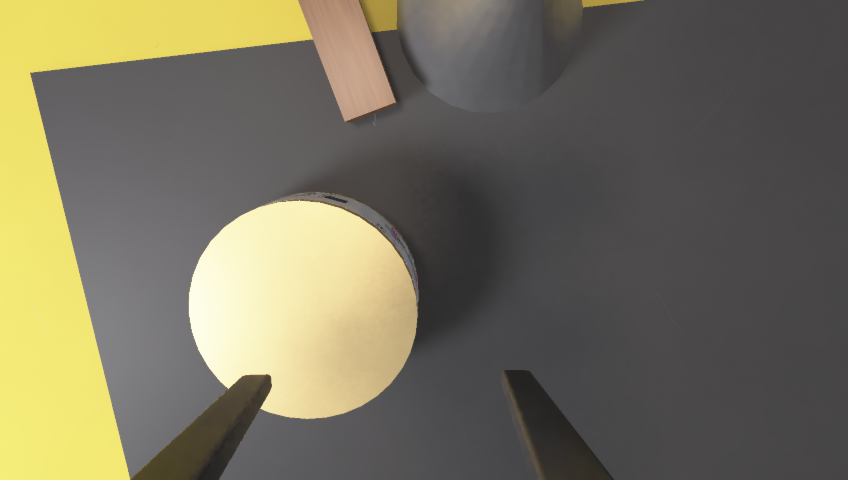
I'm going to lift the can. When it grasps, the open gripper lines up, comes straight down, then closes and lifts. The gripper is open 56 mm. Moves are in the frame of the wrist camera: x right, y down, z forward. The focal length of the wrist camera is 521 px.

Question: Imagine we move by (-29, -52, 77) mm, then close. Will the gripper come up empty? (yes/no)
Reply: yes

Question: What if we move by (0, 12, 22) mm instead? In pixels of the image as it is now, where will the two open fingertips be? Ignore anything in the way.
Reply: (293, 401) and (490, 398)

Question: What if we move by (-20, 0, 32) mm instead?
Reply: (238, 353) and (421, 350)

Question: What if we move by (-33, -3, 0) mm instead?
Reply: (136, 367) and (366, 363)

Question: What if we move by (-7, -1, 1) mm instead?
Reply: (243, 377) and (470, 373)

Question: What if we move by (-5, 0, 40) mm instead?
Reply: (291, 347) and (466, 344)

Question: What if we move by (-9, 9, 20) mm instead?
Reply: (260, 395) and (459, 391)

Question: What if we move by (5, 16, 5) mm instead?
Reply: (295, 439) and (516, 435)
